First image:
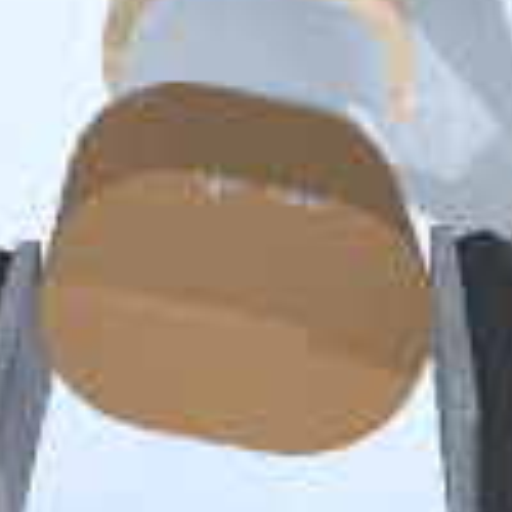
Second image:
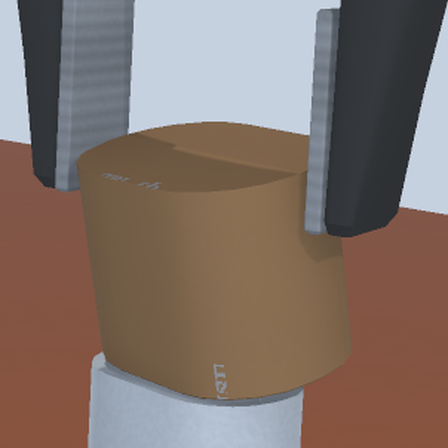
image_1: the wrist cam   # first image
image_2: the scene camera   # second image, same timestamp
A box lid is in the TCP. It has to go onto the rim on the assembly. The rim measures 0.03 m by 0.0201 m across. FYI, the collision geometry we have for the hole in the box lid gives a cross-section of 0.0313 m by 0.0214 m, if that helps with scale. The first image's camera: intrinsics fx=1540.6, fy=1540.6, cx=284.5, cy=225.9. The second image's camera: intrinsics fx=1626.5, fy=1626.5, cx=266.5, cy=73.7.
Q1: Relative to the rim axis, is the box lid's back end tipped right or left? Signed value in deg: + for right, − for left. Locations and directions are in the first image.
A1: +3
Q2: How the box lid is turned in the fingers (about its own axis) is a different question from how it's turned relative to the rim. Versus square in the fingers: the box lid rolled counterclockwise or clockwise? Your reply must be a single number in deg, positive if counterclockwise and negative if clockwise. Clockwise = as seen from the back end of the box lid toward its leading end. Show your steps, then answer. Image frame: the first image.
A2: Across its leading end, its midline runs from (66, 174) to (394, 245)
Square in the fingers, that would run from (63, 221) to (400, 199)
So it's rolled about 17° clockwise
Answer: -17
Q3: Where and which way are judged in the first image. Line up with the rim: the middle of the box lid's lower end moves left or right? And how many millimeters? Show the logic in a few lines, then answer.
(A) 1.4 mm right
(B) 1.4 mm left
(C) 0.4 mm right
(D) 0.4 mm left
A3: Leading end at (232, 210), rim at (249, 165)
Gap along the axis ≈ 2.8 mm
Pushed straight on, it lands at (233, 196)
Its miss has a component of 13.6 px left
Scale that way ≈ 9.41 px/mm
Offset = 13.6 / 9.41 = 1.4 mm
Answer: A
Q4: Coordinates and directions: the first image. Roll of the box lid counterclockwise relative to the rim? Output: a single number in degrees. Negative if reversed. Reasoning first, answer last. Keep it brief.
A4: Across its leading end, its midline runs from (66, 174) to (394, 245)
Matched to the rim, that would run from (64, 184) to (397, 235)
So it's rolled about 4° clockwise
Answer: -4
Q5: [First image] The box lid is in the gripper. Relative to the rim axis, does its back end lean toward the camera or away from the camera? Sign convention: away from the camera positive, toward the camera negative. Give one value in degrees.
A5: -11
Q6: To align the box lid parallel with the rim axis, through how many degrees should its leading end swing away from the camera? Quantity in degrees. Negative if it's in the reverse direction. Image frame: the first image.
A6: -11
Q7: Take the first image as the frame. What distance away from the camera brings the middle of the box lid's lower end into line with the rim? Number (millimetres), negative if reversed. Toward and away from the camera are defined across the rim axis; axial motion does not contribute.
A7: -4.0
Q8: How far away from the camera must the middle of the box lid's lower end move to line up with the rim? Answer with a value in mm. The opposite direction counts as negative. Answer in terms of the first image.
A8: -4.0
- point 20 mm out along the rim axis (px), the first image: (242, 273)
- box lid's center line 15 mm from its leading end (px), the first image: (235, 266)
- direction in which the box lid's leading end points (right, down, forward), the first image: [-0.05, -0.37, 0.93]
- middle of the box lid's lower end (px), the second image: (225, 348)
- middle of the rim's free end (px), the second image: (196, 372)
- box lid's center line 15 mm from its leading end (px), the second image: (212, 240)
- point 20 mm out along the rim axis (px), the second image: (204, 221)
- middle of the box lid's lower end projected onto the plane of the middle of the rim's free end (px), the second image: (224, 369)
